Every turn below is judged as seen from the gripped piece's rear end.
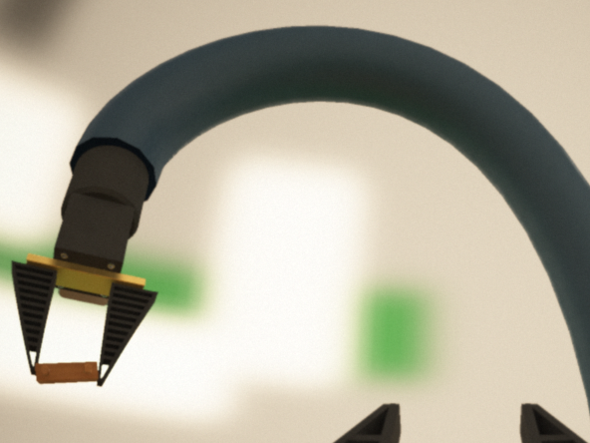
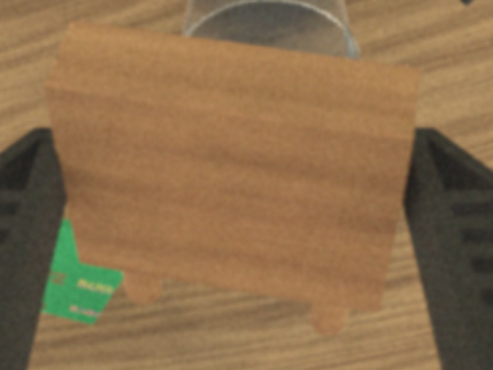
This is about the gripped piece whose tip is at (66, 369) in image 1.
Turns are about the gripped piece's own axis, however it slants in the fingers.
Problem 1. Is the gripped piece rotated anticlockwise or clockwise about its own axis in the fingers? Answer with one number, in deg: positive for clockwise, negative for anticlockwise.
11
